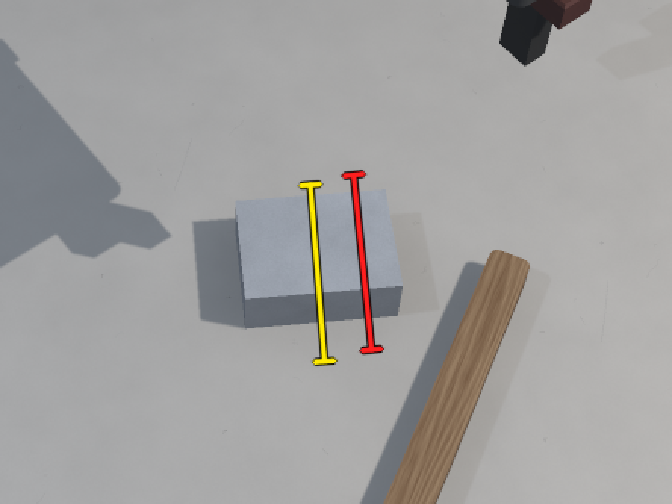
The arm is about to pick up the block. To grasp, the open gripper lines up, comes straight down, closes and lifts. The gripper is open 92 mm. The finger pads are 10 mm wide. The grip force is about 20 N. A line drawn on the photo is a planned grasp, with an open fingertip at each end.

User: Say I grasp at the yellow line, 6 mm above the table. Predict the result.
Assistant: It's held firmly, and lifts cleanly.
